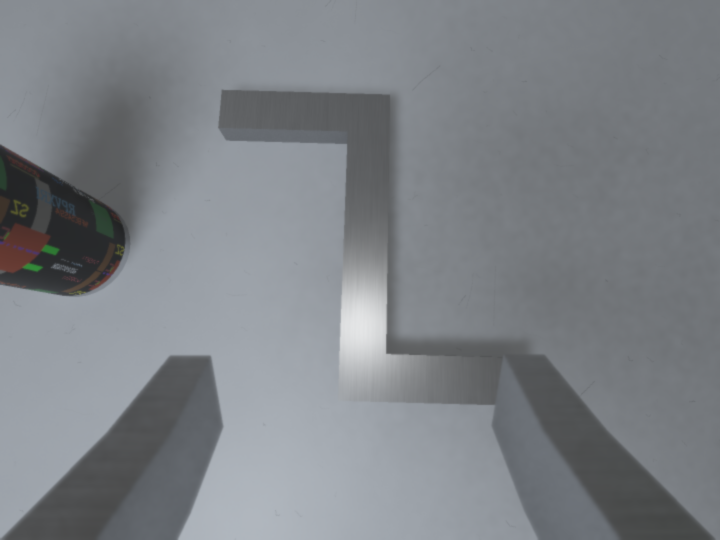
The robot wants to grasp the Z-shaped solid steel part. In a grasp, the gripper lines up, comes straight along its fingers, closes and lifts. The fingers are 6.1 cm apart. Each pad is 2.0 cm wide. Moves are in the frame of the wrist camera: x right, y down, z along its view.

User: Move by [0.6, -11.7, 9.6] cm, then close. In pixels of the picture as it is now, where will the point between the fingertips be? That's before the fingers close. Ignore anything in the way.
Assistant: [372, 67]

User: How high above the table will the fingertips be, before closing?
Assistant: 5.3 cm

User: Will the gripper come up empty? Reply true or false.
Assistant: true

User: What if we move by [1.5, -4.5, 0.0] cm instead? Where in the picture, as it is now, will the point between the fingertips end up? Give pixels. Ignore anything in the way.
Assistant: [426, 184]

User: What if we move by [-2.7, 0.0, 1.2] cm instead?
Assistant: [248, 379]

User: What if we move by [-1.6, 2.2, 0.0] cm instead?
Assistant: [284, 492]

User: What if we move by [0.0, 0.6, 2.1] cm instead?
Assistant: [358, 390]
